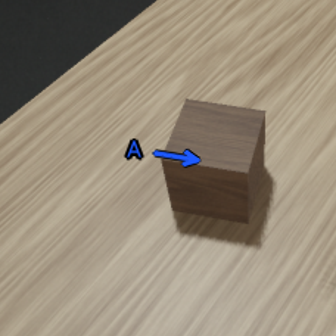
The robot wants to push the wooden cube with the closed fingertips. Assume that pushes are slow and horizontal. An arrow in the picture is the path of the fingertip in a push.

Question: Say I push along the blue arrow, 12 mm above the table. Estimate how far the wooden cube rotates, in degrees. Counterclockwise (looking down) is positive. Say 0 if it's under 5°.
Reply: -12
